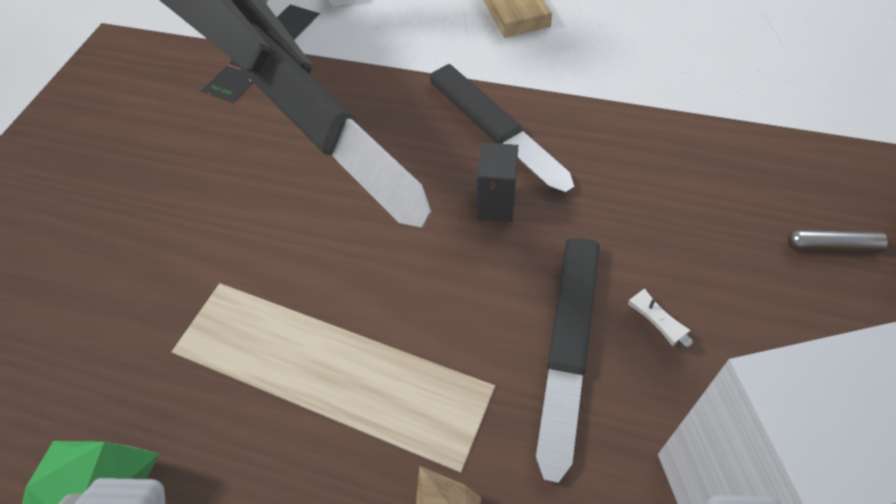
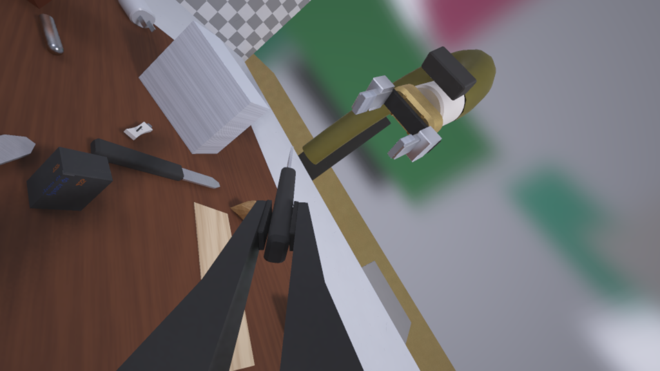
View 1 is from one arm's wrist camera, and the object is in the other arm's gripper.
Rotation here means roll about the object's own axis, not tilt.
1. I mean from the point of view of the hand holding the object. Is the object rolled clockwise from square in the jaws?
Yes
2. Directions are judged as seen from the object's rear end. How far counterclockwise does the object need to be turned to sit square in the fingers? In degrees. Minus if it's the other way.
10.9
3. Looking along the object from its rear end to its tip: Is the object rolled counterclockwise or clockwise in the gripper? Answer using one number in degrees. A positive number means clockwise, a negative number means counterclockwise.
10.9
